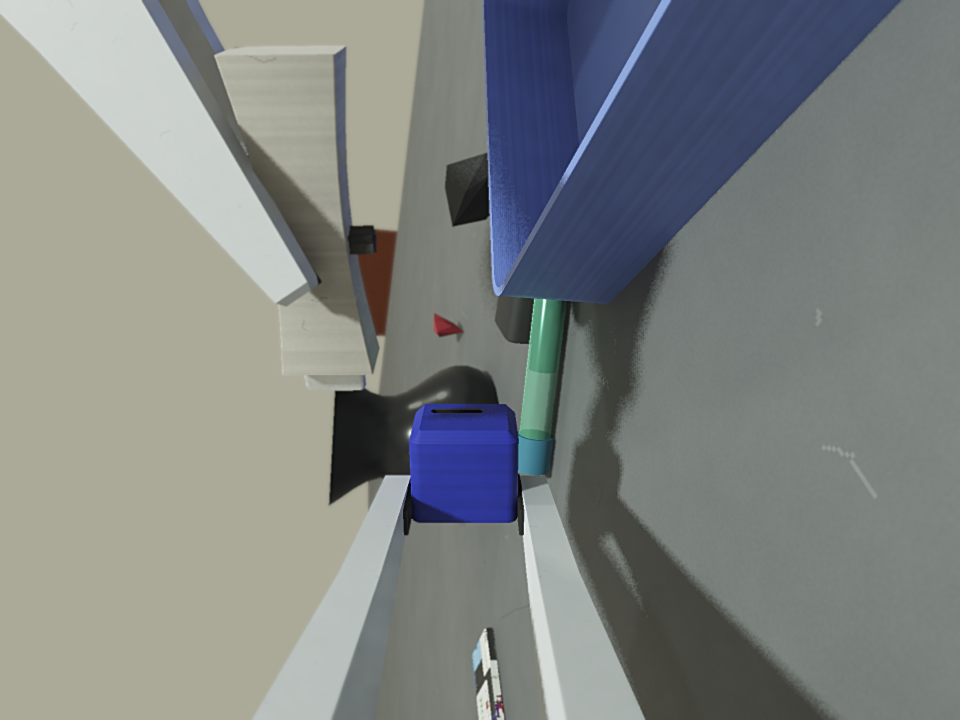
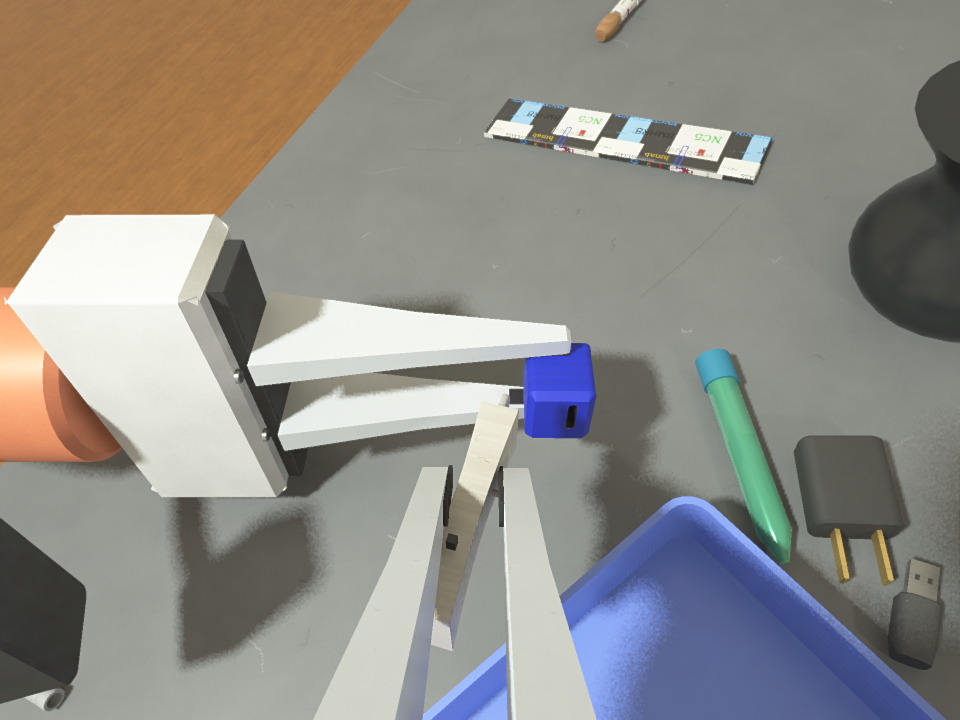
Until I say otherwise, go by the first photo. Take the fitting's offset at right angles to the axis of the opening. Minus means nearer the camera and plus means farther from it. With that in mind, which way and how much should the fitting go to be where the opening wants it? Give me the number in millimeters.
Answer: +19.4 mm

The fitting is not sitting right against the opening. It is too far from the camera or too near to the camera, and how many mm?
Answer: Too near to the camera, by 19.4 mm.

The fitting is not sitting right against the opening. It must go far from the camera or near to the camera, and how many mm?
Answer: Far from the camera, by 19.4 mm.

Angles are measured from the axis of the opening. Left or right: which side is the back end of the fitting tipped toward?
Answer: Left

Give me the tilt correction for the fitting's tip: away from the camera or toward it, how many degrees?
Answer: Toward the camera, 15.5°

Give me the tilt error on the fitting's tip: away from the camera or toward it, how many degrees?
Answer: Away from the camera, 15.5°

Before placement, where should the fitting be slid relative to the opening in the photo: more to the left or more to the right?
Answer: It should be slid more to the right.
